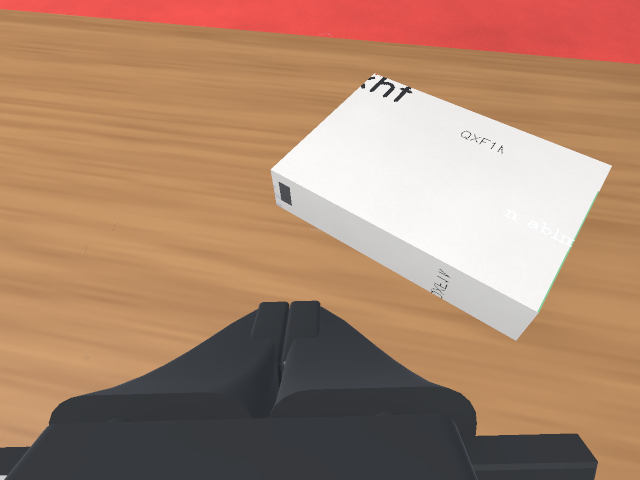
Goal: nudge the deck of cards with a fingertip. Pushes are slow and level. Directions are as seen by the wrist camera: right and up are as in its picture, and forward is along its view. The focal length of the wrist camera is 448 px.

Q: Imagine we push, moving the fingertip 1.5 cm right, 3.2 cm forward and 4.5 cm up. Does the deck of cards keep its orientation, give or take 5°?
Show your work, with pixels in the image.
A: The push goes from (290, 316) to (341, 163).
In the image, it goes mostly up.
The center of mass is at (434, 186). Projected to the push's height, it's at (435, 182).
The push's line passes left of the center of mass.
Pushing up, left of the center of mass, turns it clockwise.
Answer: No.
